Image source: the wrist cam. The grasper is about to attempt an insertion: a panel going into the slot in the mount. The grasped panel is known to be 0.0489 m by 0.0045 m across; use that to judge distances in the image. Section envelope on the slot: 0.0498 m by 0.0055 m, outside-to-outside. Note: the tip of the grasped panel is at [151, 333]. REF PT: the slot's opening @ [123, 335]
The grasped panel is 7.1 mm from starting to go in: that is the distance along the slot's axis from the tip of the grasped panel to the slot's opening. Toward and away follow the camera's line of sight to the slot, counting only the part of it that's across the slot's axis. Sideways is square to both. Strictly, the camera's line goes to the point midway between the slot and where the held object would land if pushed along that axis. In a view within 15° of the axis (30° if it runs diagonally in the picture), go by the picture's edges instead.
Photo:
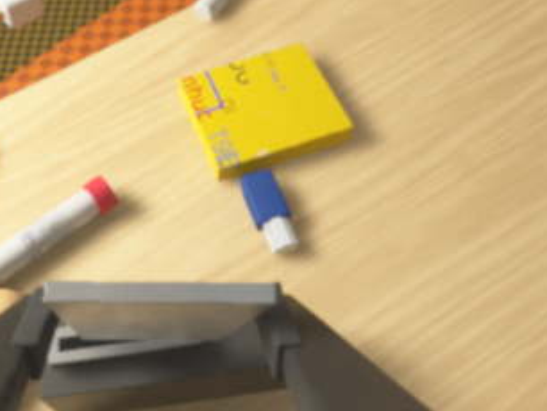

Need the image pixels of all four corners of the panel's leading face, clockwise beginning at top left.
[83, 326], [218, 327], [218, 340], [82, 339]

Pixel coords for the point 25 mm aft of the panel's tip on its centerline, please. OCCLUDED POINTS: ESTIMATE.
[152, 326]

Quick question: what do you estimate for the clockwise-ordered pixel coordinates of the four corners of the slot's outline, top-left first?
[57, 337], [188, 319], [190, 333], [58, 352]

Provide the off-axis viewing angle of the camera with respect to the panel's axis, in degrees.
5

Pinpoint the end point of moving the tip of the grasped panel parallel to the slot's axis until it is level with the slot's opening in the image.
[152, 338]

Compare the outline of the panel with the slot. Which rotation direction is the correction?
Counterclockwise

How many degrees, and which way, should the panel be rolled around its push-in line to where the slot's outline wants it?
7° counterclockwise.

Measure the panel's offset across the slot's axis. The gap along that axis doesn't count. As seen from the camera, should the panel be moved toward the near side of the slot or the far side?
far

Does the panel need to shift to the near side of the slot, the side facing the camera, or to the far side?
far

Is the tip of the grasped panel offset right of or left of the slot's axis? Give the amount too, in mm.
10 mm right

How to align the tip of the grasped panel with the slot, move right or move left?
Left

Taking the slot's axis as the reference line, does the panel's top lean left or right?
Right

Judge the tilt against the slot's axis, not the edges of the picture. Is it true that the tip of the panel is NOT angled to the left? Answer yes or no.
no

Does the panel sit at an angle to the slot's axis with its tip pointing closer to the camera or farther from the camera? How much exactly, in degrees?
13 degrees farther

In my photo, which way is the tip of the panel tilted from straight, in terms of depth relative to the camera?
Away from the camera
